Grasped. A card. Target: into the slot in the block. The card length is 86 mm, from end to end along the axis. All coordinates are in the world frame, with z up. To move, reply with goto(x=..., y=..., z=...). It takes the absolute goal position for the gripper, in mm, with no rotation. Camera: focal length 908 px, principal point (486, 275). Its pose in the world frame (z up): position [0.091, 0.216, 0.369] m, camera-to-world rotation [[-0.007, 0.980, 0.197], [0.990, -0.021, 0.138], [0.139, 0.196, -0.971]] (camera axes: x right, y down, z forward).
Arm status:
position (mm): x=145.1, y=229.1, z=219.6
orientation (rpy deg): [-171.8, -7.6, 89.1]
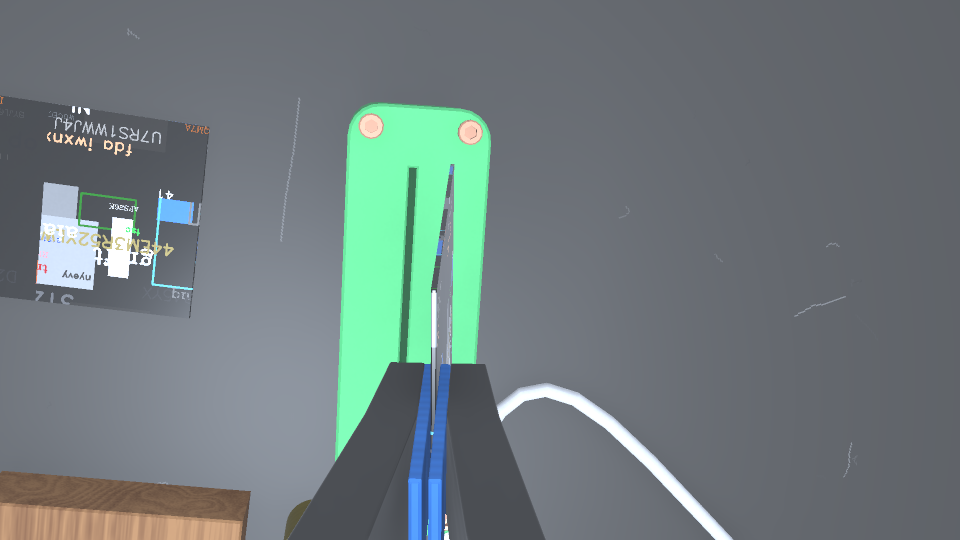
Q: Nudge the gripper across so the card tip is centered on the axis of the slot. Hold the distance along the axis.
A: goto(x=147.4, y=218.5, z=219.6)
